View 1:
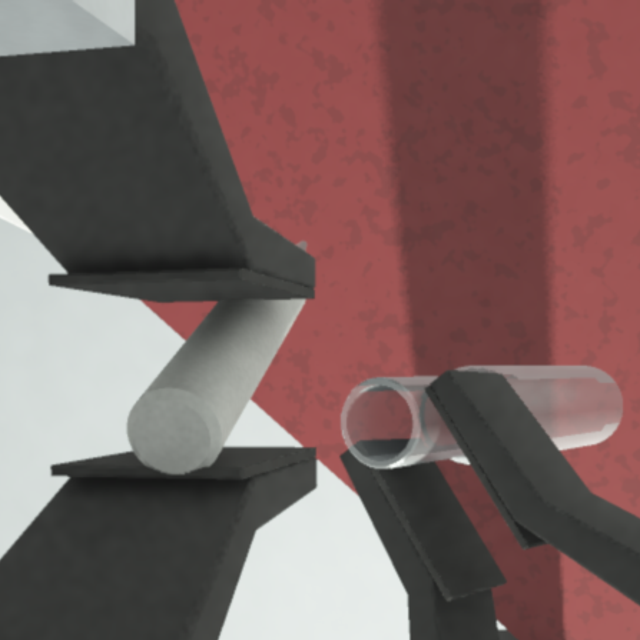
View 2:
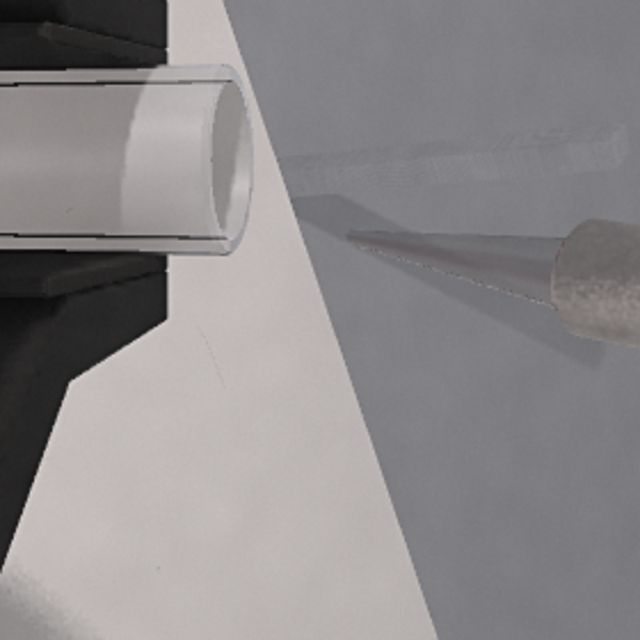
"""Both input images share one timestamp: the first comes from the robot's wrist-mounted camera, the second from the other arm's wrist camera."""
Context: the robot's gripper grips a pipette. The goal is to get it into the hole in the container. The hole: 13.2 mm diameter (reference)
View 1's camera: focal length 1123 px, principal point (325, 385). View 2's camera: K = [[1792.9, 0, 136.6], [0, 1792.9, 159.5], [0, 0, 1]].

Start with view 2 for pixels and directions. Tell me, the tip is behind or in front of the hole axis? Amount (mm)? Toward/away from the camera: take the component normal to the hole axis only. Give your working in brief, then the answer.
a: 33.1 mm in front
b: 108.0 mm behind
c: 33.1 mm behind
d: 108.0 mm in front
View 2: tip at (350, 236), hole at (231, 159)
View 1: tip at (303, 244), hole at (379, 423)
Let g be the gap along the axis, d the offset away from view 2's camera, and s the offset downward in view 2
s ≈ 6.8 mm
In view 2 it looks 11.8 mm out along the axis: 0.97 g + 0.25 d - 0.01 s = 11.8
In view 1 it looks -32.4 mm across the axis (down is positive): -0.88 d - 0.48 s = -32.4
Solving: g = 3.7 mm, d = 33.1 mm
So: c
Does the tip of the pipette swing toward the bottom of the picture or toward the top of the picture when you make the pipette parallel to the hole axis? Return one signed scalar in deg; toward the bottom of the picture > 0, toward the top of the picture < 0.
6
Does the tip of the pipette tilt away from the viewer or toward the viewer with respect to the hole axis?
away
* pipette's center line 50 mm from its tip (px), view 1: (241, 334)
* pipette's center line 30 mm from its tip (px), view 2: (613, 281)
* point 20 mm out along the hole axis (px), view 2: (477, 159)
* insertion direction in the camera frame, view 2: [-0.95, 0.00, 0.30]
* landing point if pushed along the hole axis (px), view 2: (314, 236)
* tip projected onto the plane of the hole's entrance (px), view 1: (314, 246)
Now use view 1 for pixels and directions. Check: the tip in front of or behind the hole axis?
behind
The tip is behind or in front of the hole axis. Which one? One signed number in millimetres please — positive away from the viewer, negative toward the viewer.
15.0
